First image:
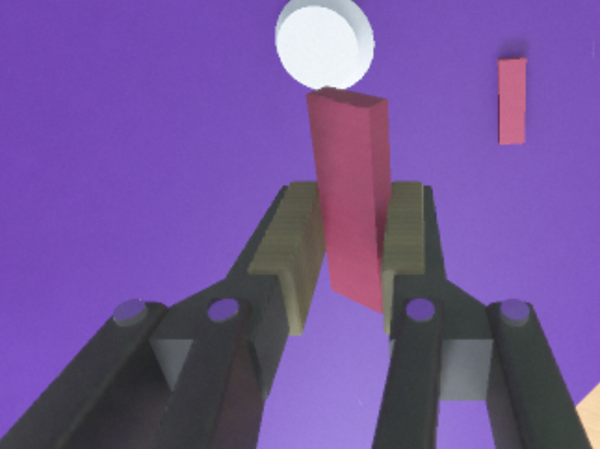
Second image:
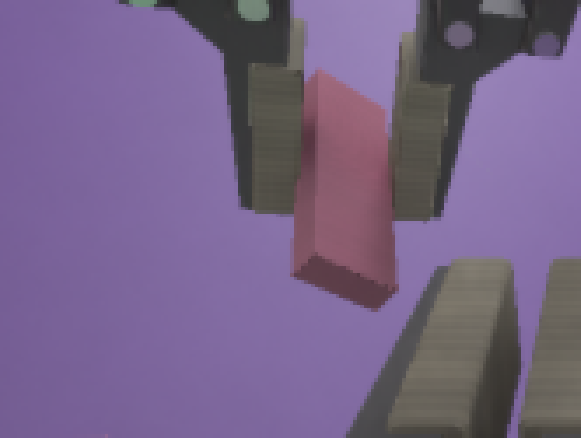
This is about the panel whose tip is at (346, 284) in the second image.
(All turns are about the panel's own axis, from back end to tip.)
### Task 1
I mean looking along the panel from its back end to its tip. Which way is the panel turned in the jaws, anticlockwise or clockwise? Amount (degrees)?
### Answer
31.6° anticlockwise
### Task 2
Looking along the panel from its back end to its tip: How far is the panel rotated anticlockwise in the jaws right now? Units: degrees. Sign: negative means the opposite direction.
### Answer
31.6
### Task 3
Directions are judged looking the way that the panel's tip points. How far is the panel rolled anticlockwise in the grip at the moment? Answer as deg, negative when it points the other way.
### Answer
31.6
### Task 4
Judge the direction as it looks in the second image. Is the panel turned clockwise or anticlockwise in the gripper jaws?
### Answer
clockwise
